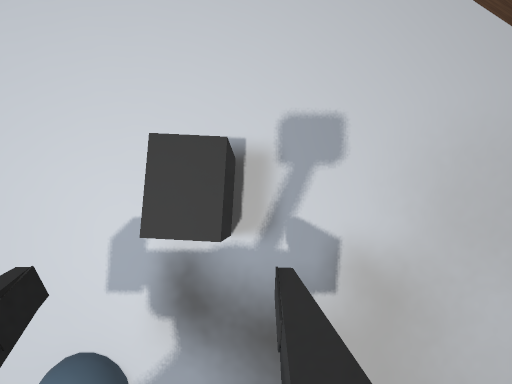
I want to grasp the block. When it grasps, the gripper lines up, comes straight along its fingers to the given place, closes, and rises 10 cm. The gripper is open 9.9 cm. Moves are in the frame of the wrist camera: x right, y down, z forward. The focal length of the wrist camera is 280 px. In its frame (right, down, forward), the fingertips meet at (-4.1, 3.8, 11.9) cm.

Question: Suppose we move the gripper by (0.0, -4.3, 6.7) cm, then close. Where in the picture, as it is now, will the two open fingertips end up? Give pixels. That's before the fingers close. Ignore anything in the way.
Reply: (118, 183) and (267, 183)

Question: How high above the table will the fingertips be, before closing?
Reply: 2.3 cm

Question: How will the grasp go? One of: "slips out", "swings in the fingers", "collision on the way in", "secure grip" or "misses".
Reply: secure grip

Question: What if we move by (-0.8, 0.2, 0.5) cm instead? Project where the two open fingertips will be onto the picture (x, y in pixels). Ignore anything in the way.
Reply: (32, 281) and (256, 281)

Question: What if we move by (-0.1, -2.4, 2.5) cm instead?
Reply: (77, 218) and (270, 218)
